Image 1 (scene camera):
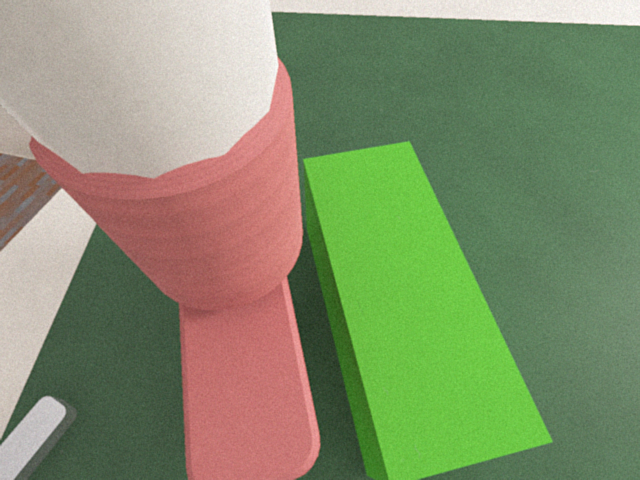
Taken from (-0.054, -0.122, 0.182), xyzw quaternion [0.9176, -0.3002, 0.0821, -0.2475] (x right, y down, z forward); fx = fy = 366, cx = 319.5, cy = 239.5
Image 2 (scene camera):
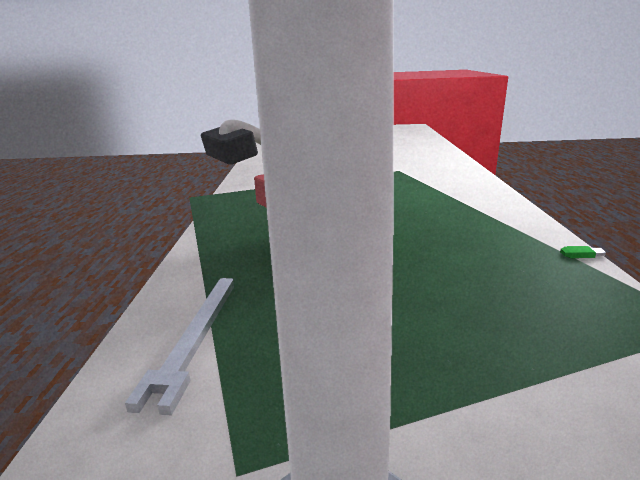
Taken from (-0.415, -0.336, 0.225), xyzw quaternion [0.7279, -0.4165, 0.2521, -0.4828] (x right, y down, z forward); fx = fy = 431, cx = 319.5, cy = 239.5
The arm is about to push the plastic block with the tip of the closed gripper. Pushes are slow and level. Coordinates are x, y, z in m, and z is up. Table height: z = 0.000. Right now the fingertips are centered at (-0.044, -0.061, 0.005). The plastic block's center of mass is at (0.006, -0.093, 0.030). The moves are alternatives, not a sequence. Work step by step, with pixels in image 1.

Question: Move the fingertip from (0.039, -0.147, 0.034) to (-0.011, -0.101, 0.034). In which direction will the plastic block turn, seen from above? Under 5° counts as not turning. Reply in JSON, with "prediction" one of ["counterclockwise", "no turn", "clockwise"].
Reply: Center of mass: (389, 300)
Path: (545, 352) to (374, 334)
Looking along the push, its line passes 0.017 m left of the center of mass.
Pushing on the left turns it clockwise.
Answer: {"prediction": "clockwise"}

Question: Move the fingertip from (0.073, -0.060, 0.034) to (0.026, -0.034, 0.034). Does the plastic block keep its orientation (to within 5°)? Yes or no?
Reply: Center of mass: (389, 300)
Path: (444, 177) to (344, 187)
Looking along the push, its line passes 0.061 m right of the center of mass.
Pushing on the right turns it counterclockwise.
Answer: No

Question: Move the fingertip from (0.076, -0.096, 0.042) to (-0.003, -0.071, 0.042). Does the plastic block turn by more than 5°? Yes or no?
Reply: Center of mass: (389, 300)
Path: (512, 209) to (345, 262)
Looking along the push, its line passes 0.018 m right of the center of mass.
Pushing on the right turns it counterclockwise.
Answer: Yes
